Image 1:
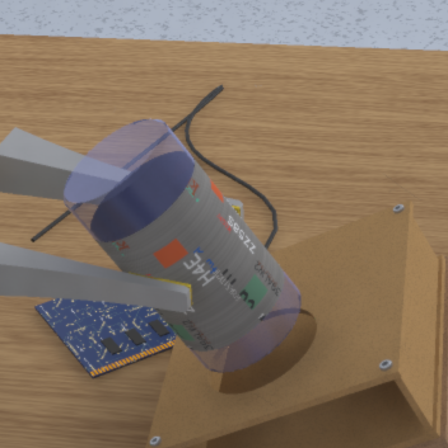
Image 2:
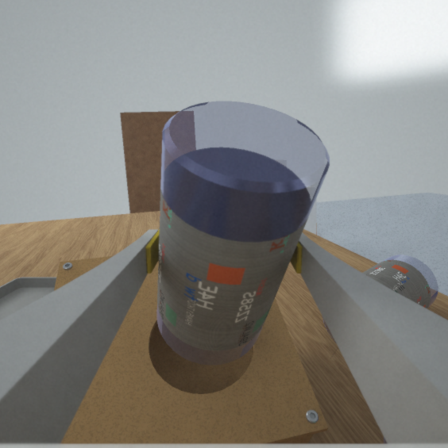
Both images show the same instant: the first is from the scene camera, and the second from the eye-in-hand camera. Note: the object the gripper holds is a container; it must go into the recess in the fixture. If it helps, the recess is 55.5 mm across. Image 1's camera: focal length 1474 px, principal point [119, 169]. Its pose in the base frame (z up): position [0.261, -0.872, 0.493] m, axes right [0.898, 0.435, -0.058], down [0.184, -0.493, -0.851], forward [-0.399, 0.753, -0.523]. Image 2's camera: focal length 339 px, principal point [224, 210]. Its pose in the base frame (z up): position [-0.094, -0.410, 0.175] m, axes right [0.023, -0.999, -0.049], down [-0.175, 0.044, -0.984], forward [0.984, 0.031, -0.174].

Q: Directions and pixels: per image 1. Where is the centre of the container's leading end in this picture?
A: [252, 328]

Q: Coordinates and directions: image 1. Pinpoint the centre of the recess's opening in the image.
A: [261, 350]

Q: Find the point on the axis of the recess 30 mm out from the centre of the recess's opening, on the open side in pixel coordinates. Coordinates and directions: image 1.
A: [228, 300]

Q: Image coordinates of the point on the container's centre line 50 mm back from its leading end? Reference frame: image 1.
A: [187, 250]

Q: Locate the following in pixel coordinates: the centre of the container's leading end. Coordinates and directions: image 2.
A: [209, 314]

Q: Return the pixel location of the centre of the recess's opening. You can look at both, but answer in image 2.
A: [202, 339]

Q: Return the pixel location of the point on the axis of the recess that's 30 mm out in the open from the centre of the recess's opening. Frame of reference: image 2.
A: [203, 304]

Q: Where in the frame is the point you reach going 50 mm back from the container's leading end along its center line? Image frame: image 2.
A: [223, 249]

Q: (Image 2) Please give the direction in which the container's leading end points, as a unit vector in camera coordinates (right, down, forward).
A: [-0.14, 0.75, 0.65]

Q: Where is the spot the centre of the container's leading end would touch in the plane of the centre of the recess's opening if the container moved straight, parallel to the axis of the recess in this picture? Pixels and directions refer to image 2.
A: [208, 331]

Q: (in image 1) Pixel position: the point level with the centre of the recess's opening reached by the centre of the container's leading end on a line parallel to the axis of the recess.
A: [268, 353]

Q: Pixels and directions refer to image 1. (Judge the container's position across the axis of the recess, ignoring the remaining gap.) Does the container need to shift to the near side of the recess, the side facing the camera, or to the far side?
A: far

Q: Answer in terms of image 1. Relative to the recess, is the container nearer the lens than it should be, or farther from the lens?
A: Nearer

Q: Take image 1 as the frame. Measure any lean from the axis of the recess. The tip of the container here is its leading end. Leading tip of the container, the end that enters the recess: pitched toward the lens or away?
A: Away

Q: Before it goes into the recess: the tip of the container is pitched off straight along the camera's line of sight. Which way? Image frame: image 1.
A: Away from the lens

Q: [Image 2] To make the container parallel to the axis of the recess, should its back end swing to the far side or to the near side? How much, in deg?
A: far side, 2.9°

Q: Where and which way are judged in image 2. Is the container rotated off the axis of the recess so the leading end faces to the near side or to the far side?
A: far side
